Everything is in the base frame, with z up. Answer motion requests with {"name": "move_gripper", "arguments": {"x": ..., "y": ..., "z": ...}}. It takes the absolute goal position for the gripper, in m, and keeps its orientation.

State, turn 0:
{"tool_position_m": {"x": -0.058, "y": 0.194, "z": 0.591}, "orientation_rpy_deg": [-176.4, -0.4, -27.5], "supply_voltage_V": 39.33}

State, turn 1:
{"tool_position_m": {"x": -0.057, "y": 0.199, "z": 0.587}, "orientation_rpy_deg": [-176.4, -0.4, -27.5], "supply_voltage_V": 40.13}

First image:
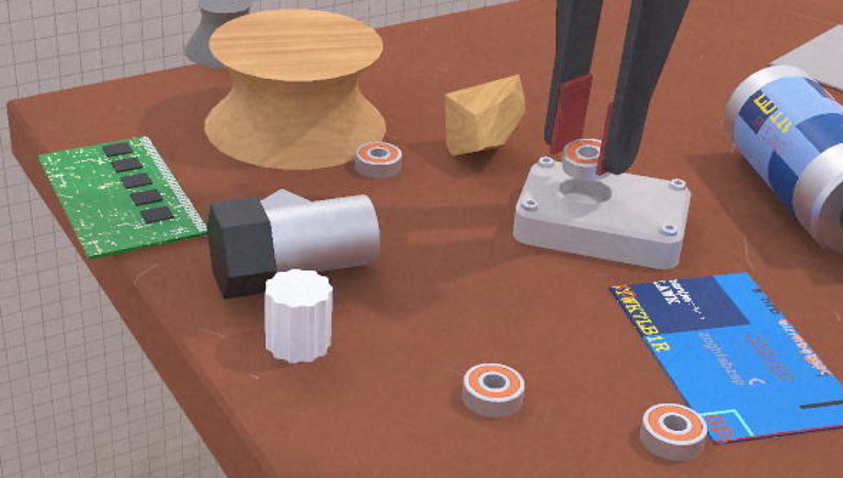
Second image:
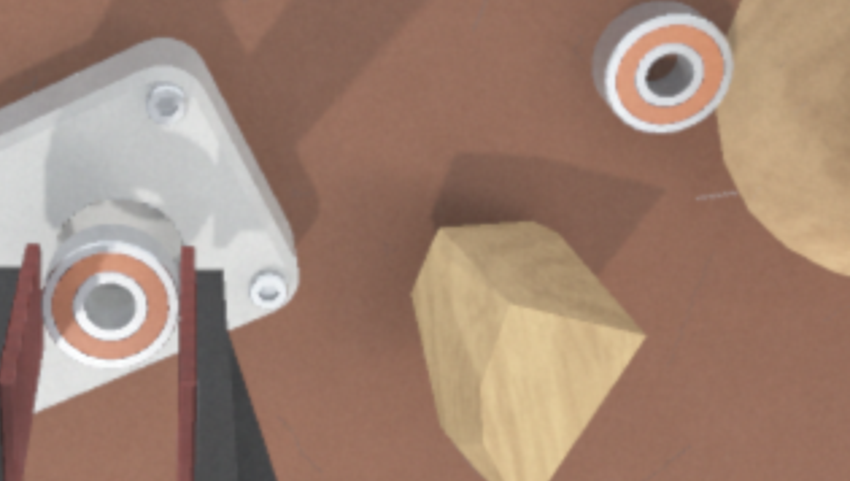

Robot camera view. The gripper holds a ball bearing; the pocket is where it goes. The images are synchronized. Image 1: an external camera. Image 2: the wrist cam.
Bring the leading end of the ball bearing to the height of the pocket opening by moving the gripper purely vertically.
{"name": "move_gripper", "arguments": {"x": -0.057, "y": 0.199, "z": 0.575}}
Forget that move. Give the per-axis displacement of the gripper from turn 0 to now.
{"x": 0.001, "y": 0.005, "z": -0.004}
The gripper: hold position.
{"name": "move_gripper", "arguments": {"x": -0.057, "y": 0.199, "z": 0.587}}
